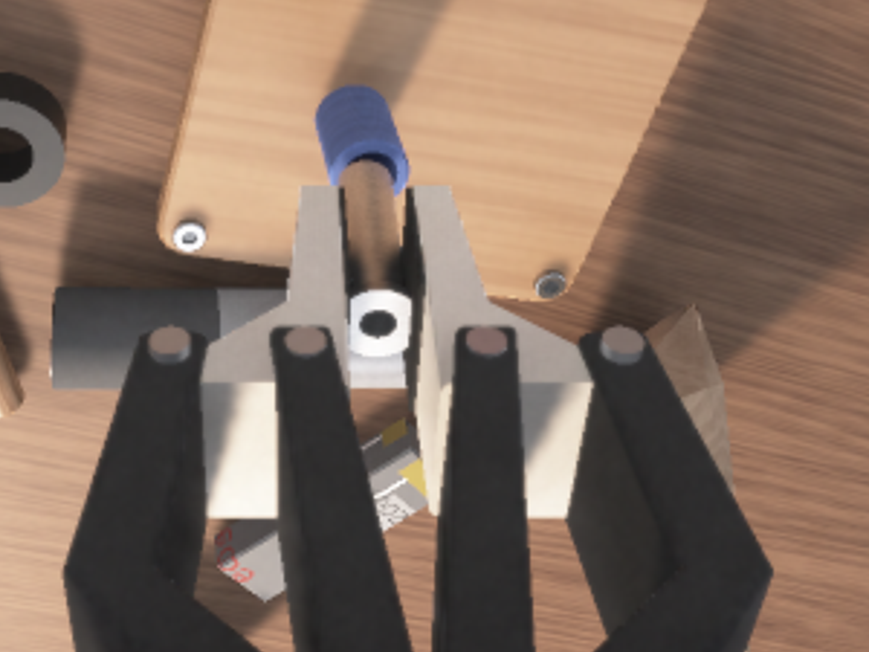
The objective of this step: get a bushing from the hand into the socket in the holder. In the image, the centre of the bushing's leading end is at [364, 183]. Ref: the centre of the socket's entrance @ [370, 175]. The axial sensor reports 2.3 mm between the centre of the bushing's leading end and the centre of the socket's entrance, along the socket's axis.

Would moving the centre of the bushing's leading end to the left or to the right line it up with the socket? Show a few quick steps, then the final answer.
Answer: Tip at [364, 183], socket at [370, 175]
Gap along the axis ≈ 2.3 mm
Pushed straight in, it lands at [362, 175]
Its miss has a component of 7.6 px to the left
Scale that way ≈ 6.5 px/mm
Offset = 7.6 / 6.5 = 1.2 mm
Final answer: Right
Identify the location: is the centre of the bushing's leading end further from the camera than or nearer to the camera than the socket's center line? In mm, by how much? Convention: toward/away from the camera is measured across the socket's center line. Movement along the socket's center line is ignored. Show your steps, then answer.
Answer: Tip at [364, 183], socket at [370, 175]
Gap along the axis ≈ 2.3 mm
Pushed straight in, it lands at [362, 175]
Its miss has a component of 2.3 px nearer to the camera
Scale that way ≈ 5.31 px/mm
Offset = 2.3 / 5.31 = 0.4 mm
Final answer: 0.4 mm nearer
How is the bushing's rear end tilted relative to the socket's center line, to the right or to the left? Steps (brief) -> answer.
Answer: Tip at [364, 183]
30 mm back along its center line: [377, 312]
If it were straight, that would be at [402, 309]
The difference has a component of 25.2 px to the left
At about 7.56 px/mm, that's 25.2 / 7.56 = 3.3 mm
Its rear end leans asin(3.3 / 30) = 6° that way, so its tip points to the right
Final answer: Left
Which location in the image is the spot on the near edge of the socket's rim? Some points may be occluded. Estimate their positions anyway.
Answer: [363, 153]
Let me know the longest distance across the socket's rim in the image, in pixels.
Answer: 56
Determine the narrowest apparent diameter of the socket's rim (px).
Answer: 45
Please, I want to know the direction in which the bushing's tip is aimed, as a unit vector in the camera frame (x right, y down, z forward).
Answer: [0.00, -0.57, 0.82]
